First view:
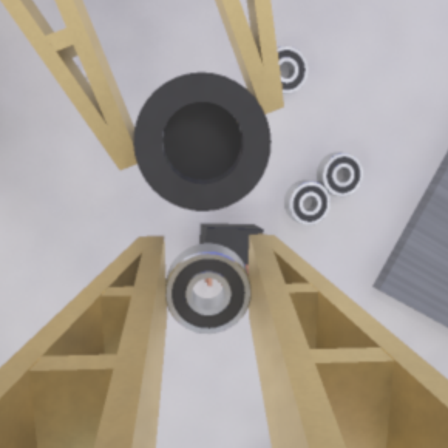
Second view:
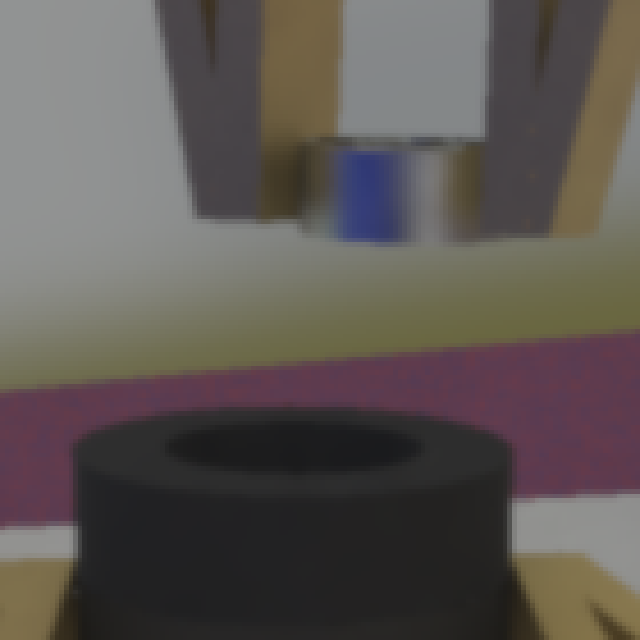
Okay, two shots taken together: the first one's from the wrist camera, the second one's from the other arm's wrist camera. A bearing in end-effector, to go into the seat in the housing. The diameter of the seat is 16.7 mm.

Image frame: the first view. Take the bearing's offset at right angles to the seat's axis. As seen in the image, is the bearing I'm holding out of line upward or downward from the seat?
downward

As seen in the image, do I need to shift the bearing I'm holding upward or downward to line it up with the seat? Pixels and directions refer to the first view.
upward

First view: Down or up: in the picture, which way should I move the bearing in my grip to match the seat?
up
